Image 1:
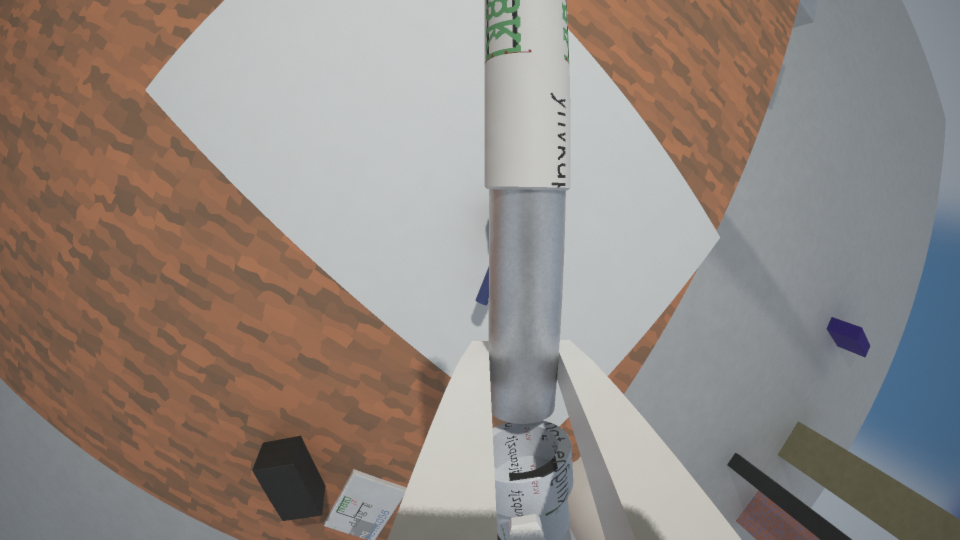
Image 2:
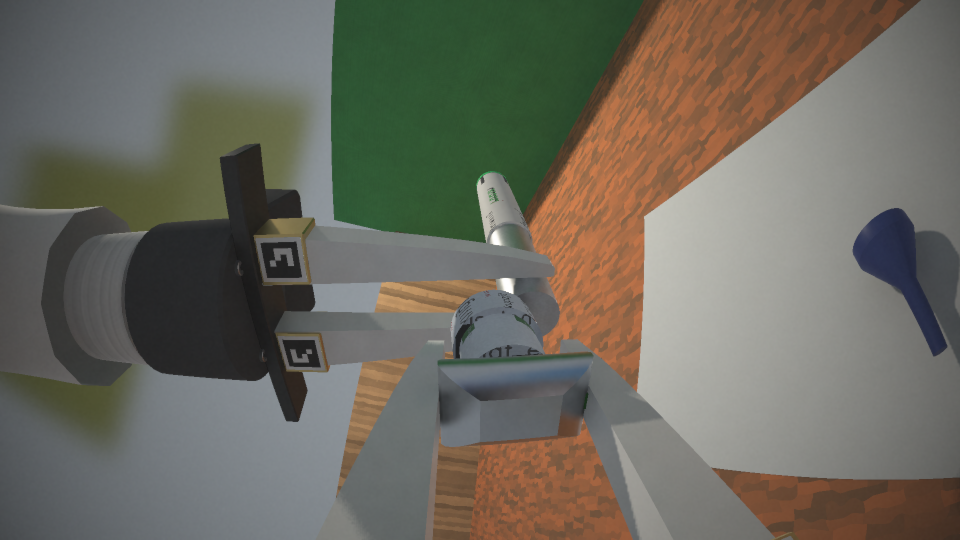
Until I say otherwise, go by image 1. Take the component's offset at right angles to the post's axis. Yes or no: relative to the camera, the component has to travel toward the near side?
No
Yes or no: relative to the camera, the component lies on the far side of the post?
No
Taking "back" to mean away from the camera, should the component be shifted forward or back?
back
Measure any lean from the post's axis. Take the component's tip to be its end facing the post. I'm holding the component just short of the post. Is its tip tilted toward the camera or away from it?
Toward the camera.
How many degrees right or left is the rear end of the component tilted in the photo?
9° right.
